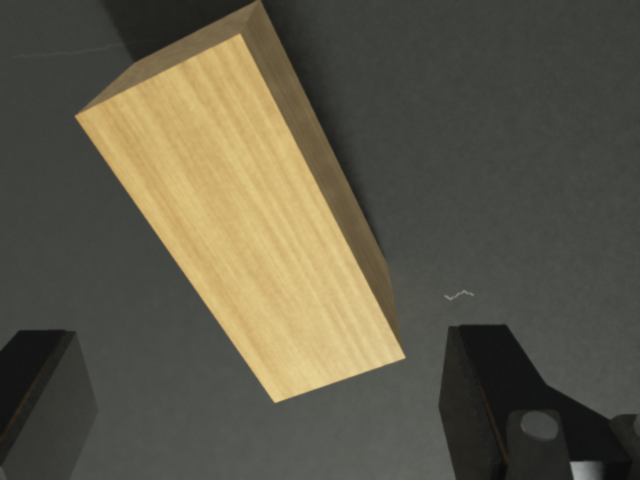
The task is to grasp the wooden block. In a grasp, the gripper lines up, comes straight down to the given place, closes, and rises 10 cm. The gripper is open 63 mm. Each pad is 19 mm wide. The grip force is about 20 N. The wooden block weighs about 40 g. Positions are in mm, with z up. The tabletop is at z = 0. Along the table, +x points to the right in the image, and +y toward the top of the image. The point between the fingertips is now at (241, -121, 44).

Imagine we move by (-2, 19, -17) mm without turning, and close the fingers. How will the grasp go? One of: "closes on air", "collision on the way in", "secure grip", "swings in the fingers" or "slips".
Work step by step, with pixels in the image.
Open fingertips: (90, 230) and (428, 225)
Their height above the table: 27 mm
Way in: clear.
The fingers overlap it by 7 mm from their tips.
Width at the pads: 39 mm
Once gripped, the pads press on it head-on.
Weight: about 40 g
Center of mass: (267, 207), 1 mm horizontally from the middle of where it's gripped
The pads can hold that.
Answer: secure grip

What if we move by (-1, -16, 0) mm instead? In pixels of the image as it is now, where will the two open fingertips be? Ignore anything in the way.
(99, 434) and (427, 430)
